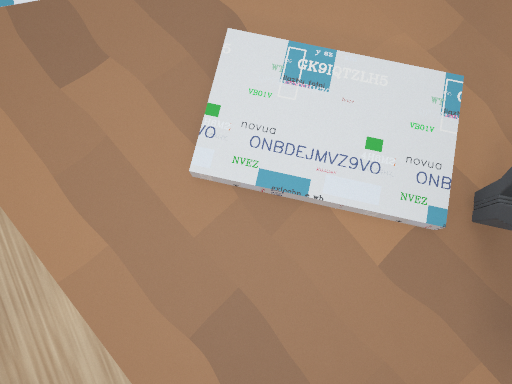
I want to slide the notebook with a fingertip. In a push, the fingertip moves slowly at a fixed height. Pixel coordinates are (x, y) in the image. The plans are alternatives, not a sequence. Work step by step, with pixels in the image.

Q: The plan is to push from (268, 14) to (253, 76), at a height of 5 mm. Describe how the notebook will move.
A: Center of mass: (328, 126)
Looking along the push, its line passes 47 mm right of the center of mass.
Pushing on the right turns it counterclockwise.
Answer: It slides, and turns counterclockwise by about 15° (seen from above).

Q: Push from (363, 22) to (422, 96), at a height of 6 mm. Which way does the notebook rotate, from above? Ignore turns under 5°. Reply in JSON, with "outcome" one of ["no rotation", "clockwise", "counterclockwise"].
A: Center of mass: (328, 126)
Looking along the push, its line passes 54 mm left of the center of mass.
Pushing on the left turns it clockwise.
Answer: {"outcome": "clockwise"}

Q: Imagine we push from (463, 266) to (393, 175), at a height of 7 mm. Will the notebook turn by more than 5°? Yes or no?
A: Center of mass: (328, 126)
Looking along the push, its line passes 11 mm right of the center of mass.
Pushing on the right turns it counterclockwise.
Answer: Yes
